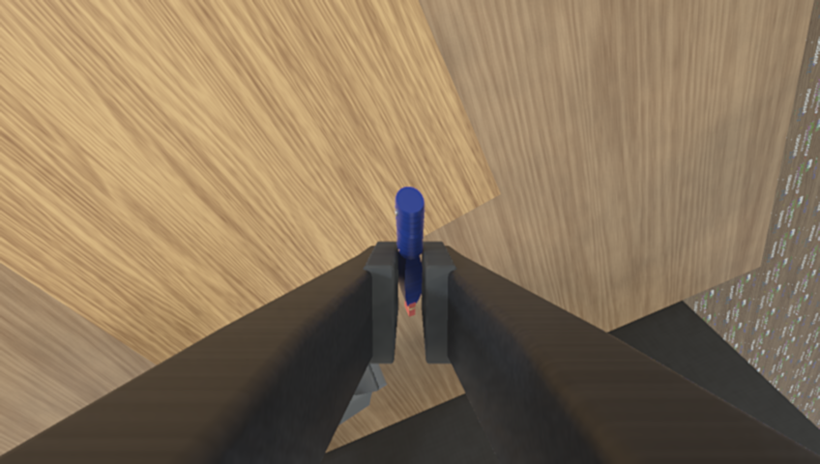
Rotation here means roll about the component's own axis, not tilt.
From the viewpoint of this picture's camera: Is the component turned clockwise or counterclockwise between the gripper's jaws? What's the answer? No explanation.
counterclockwise
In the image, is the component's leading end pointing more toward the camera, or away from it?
away
